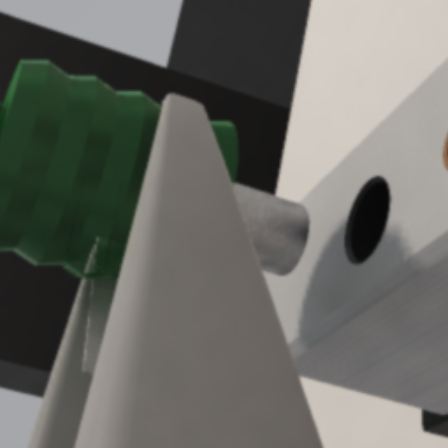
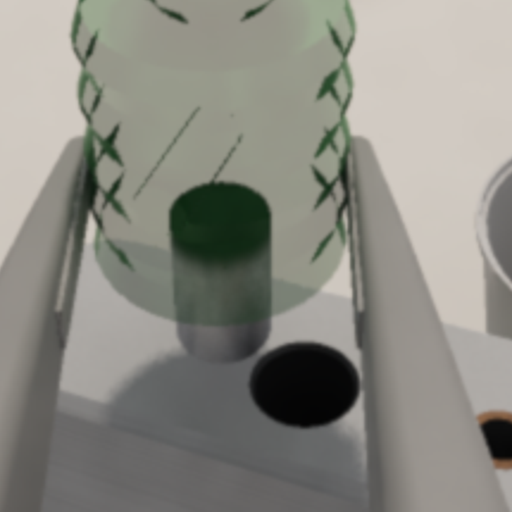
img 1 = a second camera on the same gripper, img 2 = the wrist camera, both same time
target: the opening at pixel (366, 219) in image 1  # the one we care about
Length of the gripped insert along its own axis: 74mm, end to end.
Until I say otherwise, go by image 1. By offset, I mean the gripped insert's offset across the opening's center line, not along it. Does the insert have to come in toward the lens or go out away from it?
in
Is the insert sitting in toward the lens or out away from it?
out
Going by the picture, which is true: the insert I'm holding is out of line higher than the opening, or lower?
lower
